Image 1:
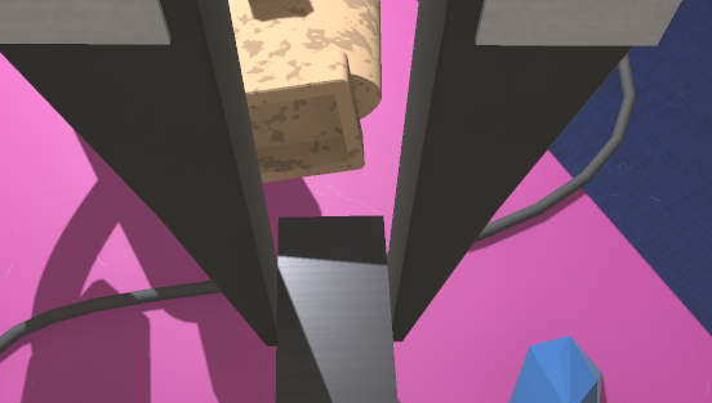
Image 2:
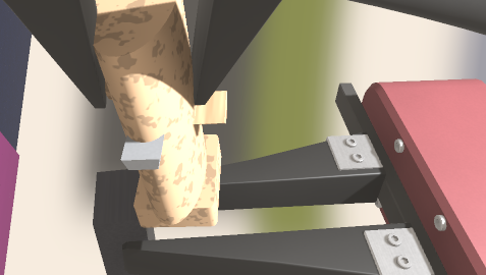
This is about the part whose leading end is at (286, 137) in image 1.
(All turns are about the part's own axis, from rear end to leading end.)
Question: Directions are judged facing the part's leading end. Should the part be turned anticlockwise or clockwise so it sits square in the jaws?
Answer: Clockwise
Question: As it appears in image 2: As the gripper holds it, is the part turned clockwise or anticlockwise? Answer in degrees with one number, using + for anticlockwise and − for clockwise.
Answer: -10
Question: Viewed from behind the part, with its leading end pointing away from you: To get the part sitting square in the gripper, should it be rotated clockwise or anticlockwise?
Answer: Anticlockwise
